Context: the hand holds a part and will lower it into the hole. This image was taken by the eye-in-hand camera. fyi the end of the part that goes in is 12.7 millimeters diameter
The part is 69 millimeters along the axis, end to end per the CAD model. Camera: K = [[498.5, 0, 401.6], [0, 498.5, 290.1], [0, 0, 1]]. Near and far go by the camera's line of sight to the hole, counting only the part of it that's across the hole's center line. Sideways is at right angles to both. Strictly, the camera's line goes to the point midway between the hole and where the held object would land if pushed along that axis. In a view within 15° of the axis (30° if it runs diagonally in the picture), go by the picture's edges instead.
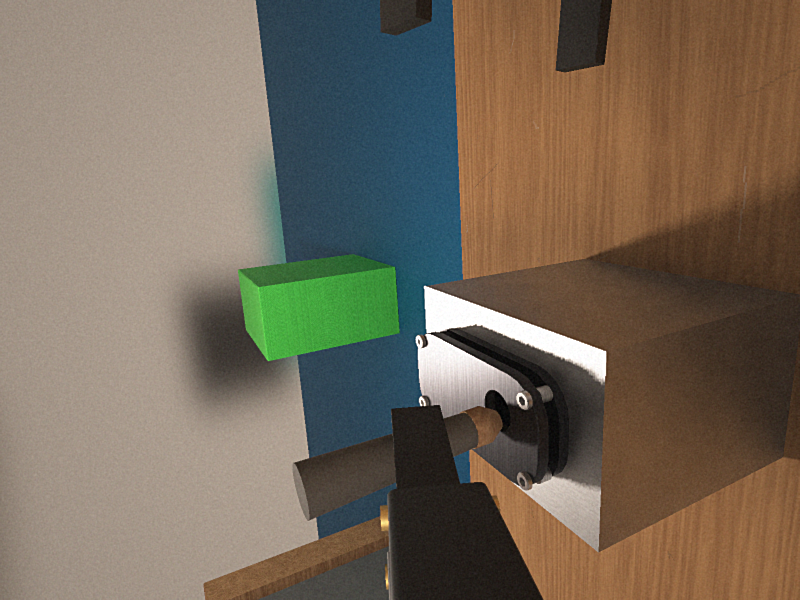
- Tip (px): [496, 419]
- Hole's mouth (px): [497, 410]
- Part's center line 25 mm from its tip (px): [432, 443]
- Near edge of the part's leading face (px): [501, 418]
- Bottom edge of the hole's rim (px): [504, 430]
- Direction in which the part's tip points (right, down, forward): [0.89, -0.19, 0.41]
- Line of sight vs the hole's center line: 58°
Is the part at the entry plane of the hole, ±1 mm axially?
Yes
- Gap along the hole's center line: 0.3 mm
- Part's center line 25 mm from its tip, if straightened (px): [432, 440]
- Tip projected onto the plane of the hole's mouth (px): [496, 419]
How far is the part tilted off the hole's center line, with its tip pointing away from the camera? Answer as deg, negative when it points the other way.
-1
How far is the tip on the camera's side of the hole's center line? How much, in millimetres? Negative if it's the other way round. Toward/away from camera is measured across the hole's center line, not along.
-2.1
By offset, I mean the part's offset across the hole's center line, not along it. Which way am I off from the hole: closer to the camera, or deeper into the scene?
Deeper into the scene.
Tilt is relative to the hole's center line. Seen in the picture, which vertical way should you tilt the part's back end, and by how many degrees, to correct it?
Up, 2°
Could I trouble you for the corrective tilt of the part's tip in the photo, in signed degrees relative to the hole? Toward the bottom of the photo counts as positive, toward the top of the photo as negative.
+2°
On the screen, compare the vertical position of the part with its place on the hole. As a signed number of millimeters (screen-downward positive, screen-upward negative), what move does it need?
-2.8 mm
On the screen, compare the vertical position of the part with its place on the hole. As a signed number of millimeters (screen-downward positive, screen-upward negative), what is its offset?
+2.8 mm
